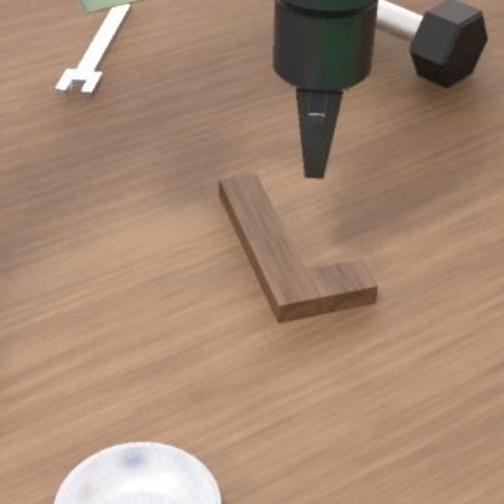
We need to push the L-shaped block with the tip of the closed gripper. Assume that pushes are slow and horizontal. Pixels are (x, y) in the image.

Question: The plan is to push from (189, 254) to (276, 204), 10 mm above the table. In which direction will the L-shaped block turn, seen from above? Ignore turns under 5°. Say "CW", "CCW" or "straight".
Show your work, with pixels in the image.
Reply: In the image, it goes mostly right.
The center of mass is at (282, 252).
The push's line passes above the center of mass.
Pushing right, above the center of mass, turns it clockwise.
Answer: CW
